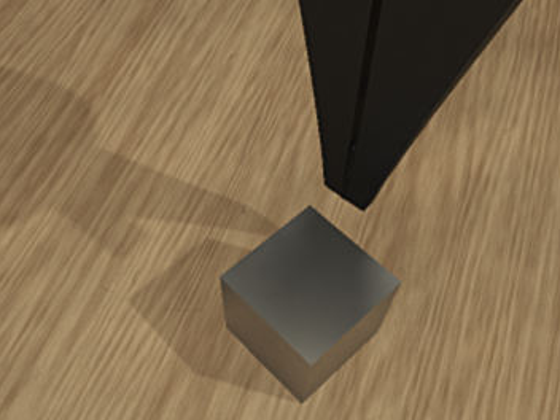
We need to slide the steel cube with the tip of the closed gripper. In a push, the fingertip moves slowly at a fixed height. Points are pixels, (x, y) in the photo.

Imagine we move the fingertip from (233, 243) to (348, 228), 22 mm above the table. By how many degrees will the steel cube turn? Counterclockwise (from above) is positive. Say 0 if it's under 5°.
-29

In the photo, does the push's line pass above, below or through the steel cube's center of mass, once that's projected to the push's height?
Above it

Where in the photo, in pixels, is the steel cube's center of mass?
(305, 307)
